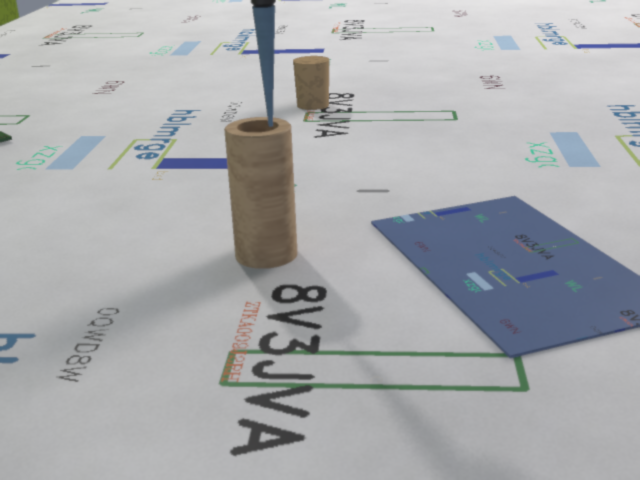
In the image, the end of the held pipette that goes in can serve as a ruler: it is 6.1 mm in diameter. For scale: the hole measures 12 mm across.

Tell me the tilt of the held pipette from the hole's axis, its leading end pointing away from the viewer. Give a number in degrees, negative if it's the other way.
0
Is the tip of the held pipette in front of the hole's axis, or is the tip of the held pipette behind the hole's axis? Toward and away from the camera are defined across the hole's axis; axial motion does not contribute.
in front
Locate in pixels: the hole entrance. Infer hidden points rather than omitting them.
(257, 126)
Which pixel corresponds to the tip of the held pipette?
(270, 125)
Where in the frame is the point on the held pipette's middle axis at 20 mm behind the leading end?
(266, 53)
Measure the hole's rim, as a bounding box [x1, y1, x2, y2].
[236, 120, 278, 132]
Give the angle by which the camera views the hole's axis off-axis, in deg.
73°
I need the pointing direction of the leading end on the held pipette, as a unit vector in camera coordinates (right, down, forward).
[0.03, 0.90, 0.43]
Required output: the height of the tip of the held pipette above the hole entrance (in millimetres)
2 mm
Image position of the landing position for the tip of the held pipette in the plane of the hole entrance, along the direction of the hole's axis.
(271, 132)
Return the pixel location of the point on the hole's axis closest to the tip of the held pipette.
(257, 119)
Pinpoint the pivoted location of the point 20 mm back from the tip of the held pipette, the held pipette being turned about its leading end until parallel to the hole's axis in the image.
(266, 53)
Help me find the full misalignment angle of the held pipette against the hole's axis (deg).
0°
